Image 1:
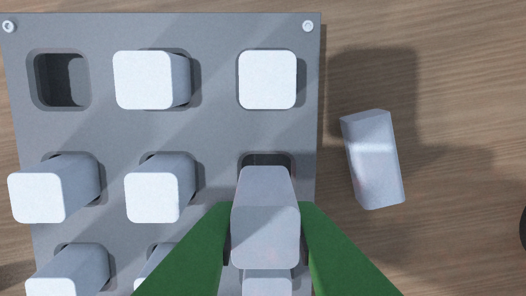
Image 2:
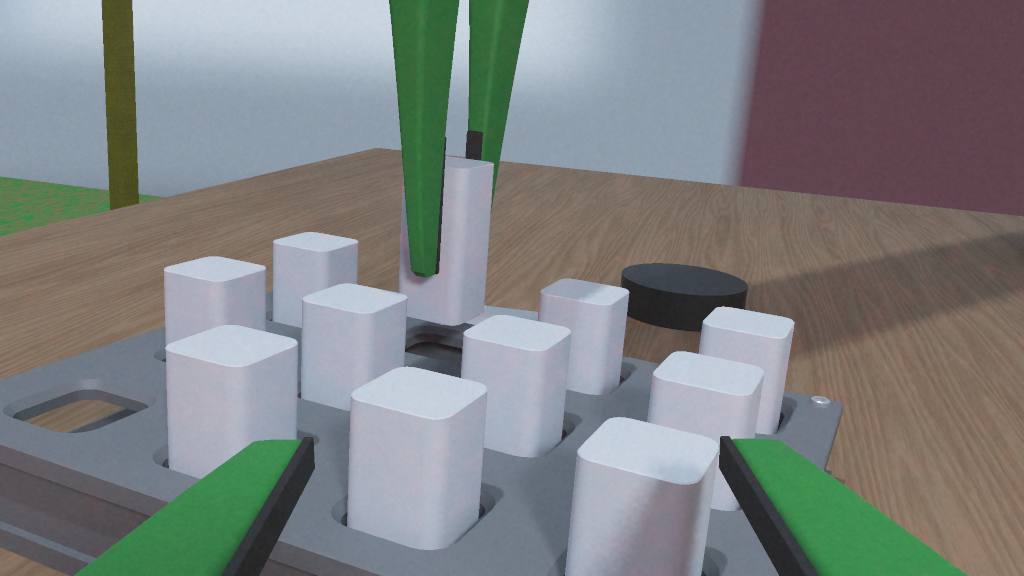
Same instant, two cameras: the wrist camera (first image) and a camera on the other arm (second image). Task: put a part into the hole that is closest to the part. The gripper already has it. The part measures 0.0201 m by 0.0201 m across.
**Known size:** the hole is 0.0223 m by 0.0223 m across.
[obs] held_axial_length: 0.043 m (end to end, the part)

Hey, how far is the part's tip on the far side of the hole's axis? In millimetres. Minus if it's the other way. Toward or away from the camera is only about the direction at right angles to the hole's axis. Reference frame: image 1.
1.0
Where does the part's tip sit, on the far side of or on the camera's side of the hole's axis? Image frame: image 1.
far side
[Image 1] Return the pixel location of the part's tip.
[264, 188]
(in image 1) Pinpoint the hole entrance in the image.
[266, 179]
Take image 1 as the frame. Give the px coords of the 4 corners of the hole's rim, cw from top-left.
[241, 155], [292, 154], [291, 203], [241, 203]
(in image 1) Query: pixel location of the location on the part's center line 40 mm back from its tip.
[265, 232]
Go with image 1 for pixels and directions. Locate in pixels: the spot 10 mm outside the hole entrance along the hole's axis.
[266, 186]
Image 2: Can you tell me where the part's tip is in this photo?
[441, 312]
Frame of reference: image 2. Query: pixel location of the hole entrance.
[438, 342]
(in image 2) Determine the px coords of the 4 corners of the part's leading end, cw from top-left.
[392, 314], [428, 298], [488, 310], [455, 327]
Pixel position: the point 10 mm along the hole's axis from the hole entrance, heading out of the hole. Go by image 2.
[439, 309]
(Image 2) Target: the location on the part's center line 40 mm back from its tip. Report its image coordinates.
[448, 173]
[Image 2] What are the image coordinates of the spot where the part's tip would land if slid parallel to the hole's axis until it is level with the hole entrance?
[439, 343]
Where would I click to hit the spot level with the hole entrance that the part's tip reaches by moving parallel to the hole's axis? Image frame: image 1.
[264, 181]
